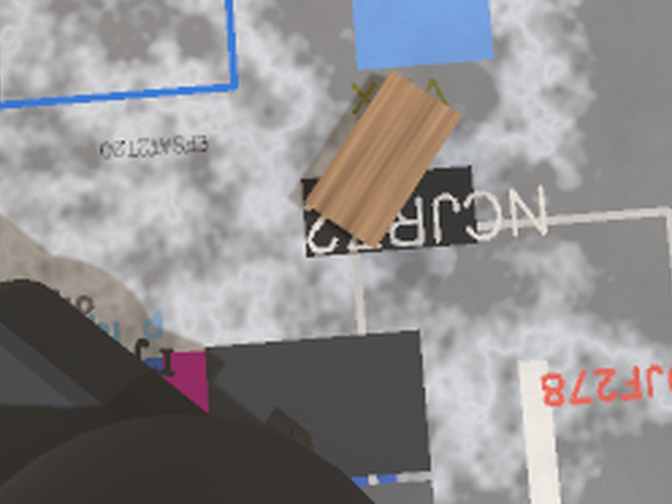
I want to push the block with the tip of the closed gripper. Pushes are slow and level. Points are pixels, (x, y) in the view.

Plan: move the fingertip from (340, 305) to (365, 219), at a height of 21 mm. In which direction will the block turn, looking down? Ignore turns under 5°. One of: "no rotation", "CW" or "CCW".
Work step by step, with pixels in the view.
In the view, it goes mostly up.
The center of mass is at (383, 160).
The push's line passes through the center of mass.
Pushing up, through the center of mass, slides it with almost no turn.
Answer: no rotation
